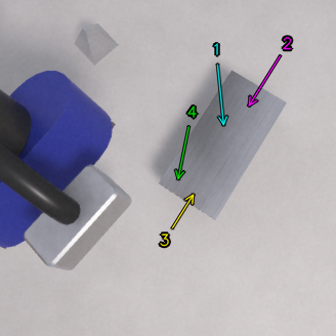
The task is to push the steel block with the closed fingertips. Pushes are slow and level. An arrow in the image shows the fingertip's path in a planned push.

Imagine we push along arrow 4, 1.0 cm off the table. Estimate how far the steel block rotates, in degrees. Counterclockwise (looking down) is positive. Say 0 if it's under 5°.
10

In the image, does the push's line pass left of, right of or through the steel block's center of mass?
Left of it

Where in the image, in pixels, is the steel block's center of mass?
(223, 146)

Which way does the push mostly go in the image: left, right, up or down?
down

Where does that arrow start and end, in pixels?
From (188, 126) to (178, 178)
